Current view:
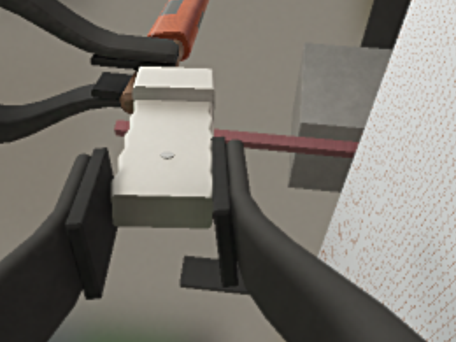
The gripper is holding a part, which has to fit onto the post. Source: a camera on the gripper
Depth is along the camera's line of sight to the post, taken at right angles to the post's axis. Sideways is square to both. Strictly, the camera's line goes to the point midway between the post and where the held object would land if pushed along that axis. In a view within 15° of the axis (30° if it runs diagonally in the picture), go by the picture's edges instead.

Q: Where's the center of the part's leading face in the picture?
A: (176, 92)
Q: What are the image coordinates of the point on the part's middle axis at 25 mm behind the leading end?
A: (171, 137)
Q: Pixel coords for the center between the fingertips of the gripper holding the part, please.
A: (164, 175)
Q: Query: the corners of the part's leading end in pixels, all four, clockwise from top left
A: (138, 65), (214, 68), (212, 118), (139, 116)
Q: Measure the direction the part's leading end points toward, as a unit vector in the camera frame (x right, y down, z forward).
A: [-0.03, -0.47, 0.88]
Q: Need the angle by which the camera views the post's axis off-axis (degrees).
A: 28°
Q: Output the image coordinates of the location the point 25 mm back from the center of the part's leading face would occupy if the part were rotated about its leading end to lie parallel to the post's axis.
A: (159, 141)
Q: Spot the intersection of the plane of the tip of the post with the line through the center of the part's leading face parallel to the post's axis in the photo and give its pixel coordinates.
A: (177, 90)
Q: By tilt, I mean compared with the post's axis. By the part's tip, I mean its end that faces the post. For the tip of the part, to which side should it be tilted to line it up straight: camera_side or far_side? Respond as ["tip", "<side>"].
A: ["tip", "camera_side"]
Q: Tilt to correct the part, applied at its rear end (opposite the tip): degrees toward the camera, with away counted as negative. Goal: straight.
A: -4°
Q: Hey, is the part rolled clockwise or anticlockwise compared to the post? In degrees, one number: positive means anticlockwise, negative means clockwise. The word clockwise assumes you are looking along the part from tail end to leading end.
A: -8
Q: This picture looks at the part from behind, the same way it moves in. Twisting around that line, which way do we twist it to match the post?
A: Counterclockwise.
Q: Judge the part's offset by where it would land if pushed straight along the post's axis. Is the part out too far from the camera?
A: No
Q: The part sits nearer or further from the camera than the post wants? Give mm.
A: Nearer, 7.9 mm.
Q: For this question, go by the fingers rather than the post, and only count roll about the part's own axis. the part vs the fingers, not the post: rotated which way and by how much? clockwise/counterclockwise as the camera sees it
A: clockwise, 8°
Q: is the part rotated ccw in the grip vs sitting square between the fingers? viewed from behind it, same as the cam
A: no
